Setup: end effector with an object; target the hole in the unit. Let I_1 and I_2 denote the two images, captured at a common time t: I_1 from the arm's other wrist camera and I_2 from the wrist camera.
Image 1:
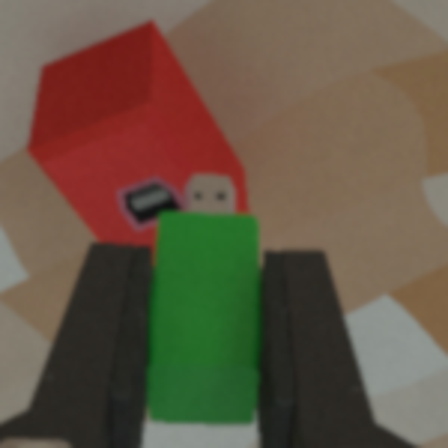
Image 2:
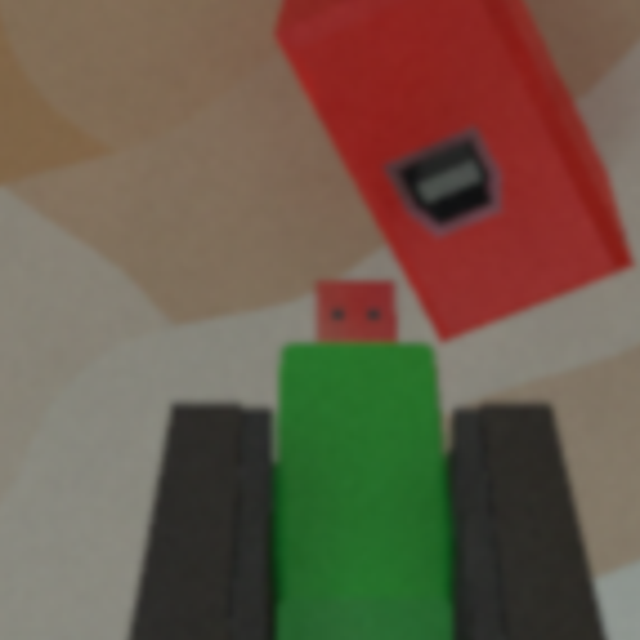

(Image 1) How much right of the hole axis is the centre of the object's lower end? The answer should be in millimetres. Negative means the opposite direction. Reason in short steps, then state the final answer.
Tip at (209, 193), hole at (150, 202)
Gap along the axis ≈ 8.2 mm
Pushed straight in, it lands at (207, 158)
Its miss has a component of 58.1 px right
Scale that way ≈ 5.97 px/mm
Offset = 58.1 / 5.97 = 9.7 mm
Answer: 9.7
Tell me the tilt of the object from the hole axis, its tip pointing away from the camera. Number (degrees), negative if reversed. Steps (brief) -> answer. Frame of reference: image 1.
If it were straight, the object would be seen about 44° from end-on
It's seen about 37° from end-on
Its back end leans 44 - 37 = 7° closer to the camera, so its tip points farther from the camera
Answer: 7
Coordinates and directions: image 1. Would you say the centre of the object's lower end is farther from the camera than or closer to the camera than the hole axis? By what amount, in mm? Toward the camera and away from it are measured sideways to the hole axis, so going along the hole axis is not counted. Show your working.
Image 1: tip at (209, 193), hole at (150, 202)
Image 2: tip at (354, 307), hole at (449, 185)
Let g be the gap along the axis, d the offset away from image 1's camera, and s the offset to the right in image 1
s ≈ 9.7 mm
In image 1 it looks -1.7 mm out along the axis: 0.7 g + 0.72 d - 0.03 s = -1.7
In image 2 it looks 12.0 mm out along the axis: 0.44 g - 0.9 d - 0.05 s = 12.0
Solving: g = 8.2 mm, d = -9.9 mm
Answer: 9.9 mm closer
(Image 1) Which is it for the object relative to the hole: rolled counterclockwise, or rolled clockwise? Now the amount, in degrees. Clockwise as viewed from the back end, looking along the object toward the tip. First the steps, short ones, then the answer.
Across its tip, its midline runs from (184, 192) to (234, 194)
Matched to the hole, that would run from (186, 201) to (232, 184)
So it's rolled about 27° clockwise
Answer: 27 degrees clockwise
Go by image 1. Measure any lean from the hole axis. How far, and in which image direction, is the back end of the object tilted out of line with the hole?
3° to the left
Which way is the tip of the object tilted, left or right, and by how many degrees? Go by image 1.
Right, 3 degrees
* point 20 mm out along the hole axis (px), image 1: (148, 293)
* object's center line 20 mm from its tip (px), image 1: (206, 278)
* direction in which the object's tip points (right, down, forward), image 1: [0.02, -0.53, 0.85]
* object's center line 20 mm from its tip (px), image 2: (358, 447)
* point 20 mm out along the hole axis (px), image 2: (454, 281)
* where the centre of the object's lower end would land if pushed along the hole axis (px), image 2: (357, 267)
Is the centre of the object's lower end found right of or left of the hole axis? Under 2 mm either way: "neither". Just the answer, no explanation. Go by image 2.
left
